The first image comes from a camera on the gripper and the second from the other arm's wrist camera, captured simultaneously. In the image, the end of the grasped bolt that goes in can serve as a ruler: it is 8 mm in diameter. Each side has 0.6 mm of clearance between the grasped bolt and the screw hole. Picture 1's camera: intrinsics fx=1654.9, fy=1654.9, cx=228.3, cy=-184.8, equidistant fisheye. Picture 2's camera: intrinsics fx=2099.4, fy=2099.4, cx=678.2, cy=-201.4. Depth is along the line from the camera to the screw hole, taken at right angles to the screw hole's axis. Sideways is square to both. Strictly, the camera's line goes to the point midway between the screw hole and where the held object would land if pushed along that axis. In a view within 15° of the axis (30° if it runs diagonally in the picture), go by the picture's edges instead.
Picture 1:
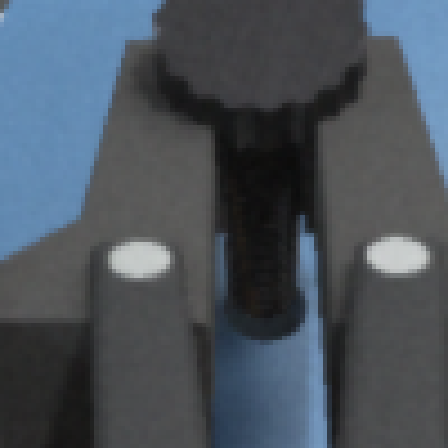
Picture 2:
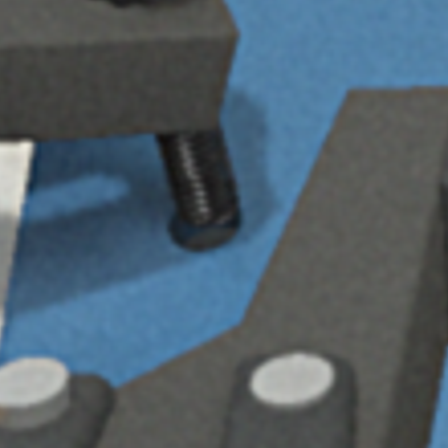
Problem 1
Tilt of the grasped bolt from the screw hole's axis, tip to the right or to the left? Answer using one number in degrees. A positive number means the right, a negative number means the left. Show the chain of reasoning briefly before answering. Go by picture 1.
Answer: Tip at (262, 289)
30 mm back along its center line: (261, 129)
If it were straight, that would be at (284, 129)
The difference has a component of 22.8 px to the left
At about 10.5 px/mm, that's 22.8 / 10.5 = 2.2 mm
Its upper end leans asin(2.2 / 30) = 4° that way, so its tip points to the right
So: 4
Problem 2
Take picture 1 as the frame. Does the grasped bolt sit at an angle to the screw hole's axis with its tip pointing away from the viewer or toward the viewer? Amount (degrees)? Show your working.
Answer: Tip at (262, 289)
30 mm back along its center line: (261, 129)
If it were straight, that would be at (284, 129)
The difference has a component of 2.6 px toward the viewer
At about 8.38 px/mm, that's 2.6 / 8.38 = 0.3 mm
Its upper end leans asin(0.3 / 30) = 1° that way, so its tip points away from the viewer
So: away, 1°
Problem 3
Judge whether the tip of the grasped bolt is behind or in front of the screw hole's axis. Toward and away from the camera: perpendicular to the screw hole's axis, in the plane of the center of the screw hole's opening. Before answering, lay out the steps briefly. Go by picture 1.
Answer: Picture 1: tip at (262, 289), screw hole at (265, 306)
Picture 2: tip at (209, 206), screw hole at (205, 222)
Let g be the gap along the axis, d the offset away from picture 1's camera, and s the offset to the right in picture 1
s ≈ -0.6 mm
In picture 1 it looks 1.8 mm out along the axis: 0.51 g + 0.86 d = 1.8
In picture 2 it looks 1.8 mm out along the axis: 0.68 g - 0.05 d - 0.73 s = 1.8
Solving: g = 2.1 mm, d = 0.9 mm
So: behind
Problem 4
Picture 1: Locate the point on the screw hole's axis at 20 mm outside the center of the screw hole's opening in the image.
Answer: (280, 206)
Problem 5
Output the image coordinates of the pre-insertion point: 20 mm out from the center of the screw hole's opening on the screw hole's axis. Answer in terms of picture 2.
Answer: (174, 110)
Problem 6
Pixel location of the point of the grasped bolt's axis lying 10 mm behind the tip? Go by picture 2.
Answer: (192, 147)
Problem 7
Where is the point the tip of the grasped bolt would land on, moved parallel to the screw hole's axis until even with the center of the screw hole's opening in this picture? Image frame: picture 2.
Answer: (211, 217)
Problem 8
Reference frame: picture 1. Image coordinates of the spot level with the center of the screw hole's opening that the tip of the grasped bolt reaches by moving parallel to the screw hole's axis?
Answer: (261, 298)
